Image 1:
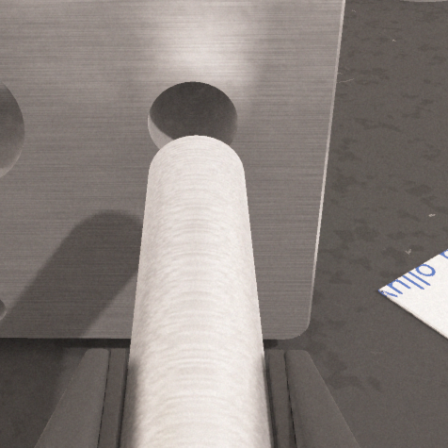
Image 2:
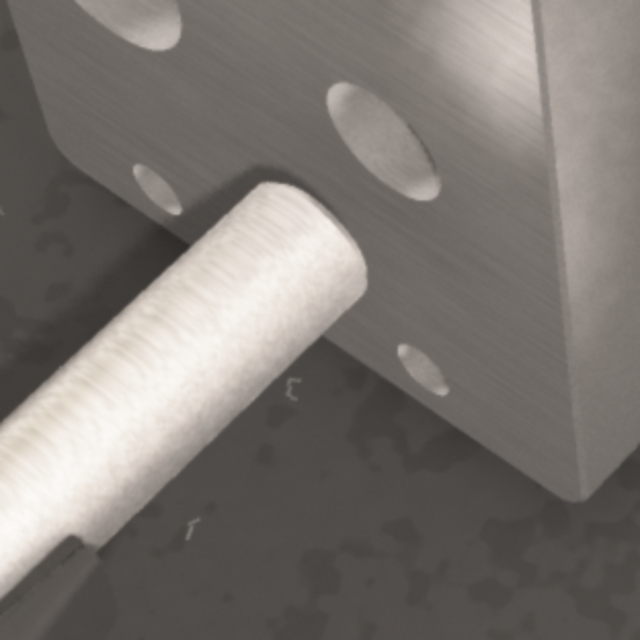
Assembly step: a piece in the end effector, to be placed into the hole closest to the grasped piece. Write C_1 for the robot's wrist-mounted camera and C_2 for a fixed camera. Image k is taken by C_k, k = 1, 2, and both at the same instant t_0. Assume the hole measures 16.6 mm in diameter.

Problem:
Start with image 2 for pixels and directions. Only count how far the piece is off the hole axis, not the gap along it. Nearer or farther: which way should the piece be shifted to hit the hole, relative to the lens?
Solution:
Nearer
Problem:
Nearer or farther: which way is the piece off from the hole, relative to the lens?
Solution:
Farther
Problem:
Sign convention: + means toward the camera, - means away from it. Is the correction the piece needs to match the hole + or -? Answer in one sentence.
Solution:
The correction is +.
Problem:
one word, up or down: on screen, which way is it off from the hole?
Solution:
down
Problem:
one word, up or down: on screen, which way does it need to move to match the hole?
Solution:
up
